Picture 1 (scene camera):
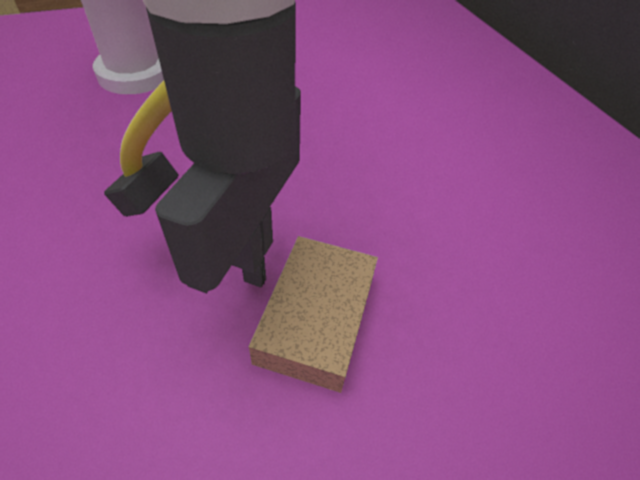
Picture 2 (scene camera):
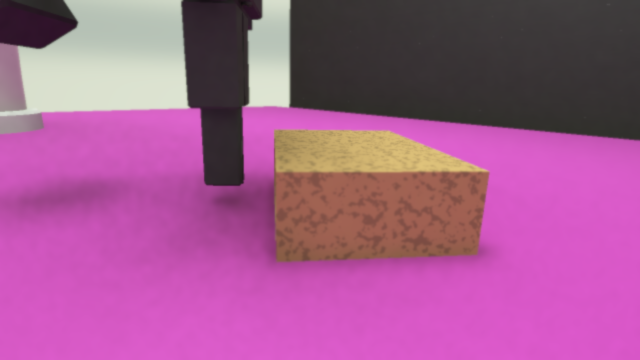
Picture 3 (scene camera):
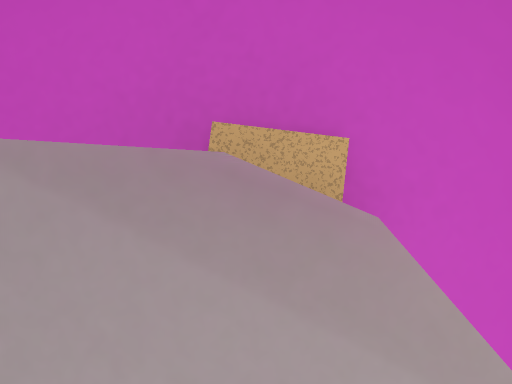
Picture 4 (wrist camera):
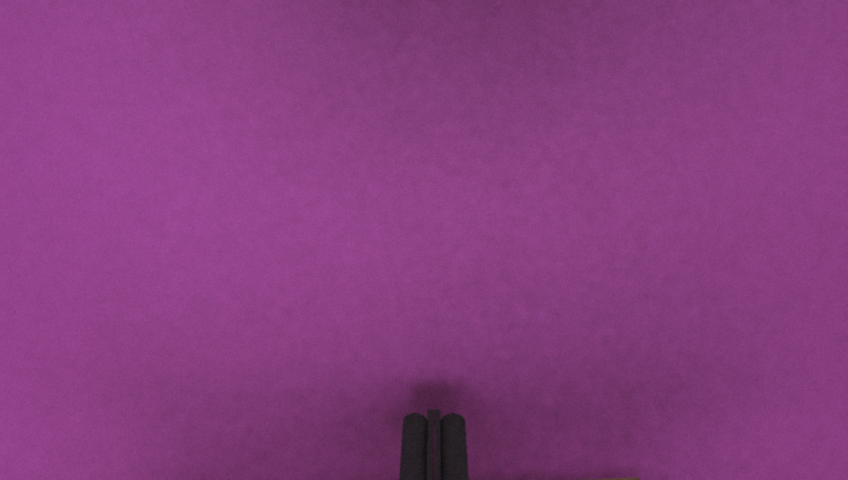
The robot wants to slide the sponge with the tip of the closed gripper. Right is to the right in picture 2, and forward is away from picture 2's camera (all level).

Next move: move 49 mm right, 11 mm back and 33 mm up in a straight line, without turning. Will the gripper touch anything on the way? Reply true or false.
true
